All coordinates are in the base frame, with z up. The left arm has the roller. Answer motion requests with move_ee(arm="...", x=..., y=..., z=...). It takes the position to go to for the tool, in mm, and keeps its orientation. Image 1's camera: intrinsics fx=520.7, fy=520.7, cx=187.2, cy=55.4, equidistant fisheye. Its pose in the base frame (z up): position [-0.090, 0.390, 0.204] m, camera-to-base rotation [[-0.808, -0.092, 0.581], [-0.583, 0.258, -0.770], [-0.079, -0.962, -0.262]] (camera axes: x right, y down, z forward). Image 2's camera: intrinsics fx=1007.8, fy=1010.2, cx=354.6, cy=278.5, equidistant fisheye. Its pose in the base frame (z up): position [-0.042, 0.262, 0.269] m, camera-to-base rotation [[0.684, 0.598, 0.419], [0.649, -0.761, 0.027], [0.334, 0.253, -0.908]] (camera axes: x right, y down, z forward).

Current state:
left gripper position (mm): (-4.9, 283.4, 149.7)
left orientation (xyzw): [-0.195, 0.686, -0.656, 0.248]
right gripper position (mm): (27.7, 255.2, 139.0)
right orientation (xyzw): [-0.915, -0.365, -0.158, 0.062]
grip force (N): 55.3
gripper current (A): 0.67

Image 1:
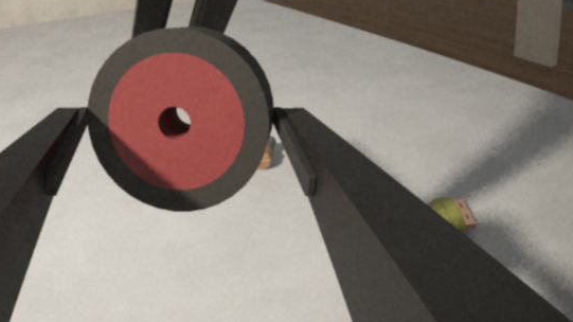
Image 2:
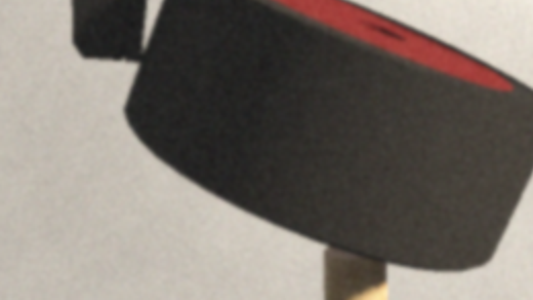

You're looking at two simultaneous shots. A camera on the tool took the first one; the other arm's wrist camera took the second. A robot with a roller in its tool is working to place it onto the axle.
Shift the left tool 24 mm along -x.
move_ee(arm="left", x=-28.9, y=283.4, z=149.7)
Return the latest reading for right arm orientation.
[-0.915, -0.365, -0.158, 0.062]
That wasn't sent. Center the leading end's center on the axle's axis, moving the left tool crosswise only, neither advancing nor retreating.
move_ee(arm="left", x=-0.7, y=287.4, z=150.9)
